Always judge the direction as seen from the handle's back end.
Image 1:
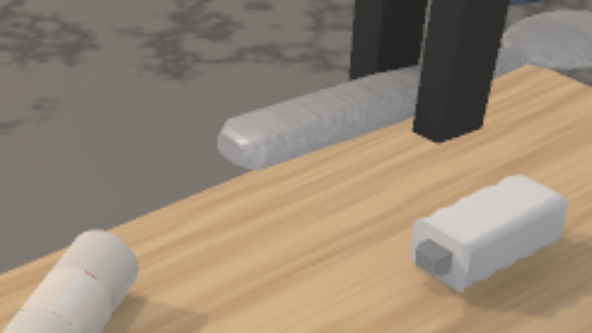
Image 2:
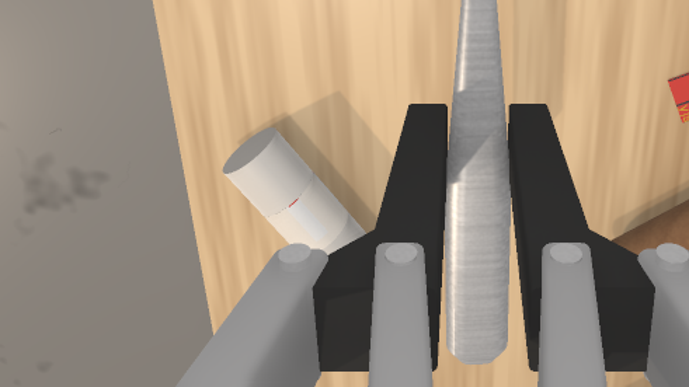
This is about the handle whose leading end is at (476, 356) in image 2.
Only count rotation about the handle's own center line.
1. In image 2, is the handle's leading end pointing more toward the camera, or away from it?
Away
